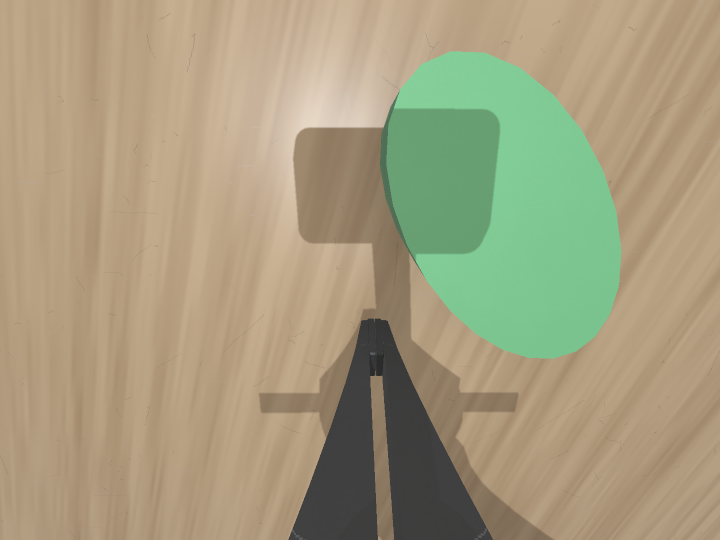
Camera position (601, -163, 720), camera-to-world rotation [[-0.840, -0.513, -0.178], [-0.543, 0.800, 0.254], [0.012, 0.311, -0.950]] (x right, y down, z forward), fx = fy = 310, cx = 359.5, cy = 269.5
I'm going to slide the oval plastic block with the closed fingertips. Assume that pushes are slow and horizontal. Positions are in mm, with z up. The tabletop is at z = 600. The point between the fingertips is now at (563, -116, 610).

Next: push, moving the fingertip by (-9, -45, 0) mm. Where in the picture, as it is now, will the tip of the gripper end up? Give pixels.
(463, 248)

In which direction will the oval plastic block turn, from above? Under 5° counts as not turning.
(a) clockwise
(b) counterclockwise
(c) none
c

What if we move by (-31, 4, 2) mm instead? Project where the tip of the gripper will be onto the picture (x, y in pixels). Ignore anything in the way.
(431, 376)

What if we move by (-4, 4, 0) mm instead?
(378, 341)
